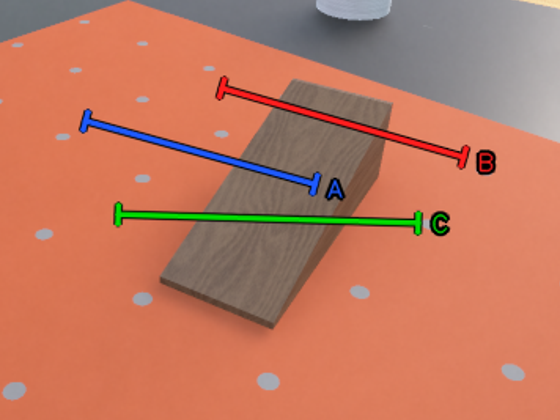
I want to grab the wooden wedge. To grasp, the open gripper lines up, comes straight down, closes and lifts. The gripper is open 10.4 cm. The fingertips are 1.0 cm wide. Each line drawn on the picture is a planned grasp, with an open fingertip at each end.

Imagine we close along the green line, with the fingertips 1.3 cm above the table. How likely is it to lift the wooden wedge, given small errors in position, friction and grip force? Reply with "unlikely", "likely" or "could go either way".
unlikely
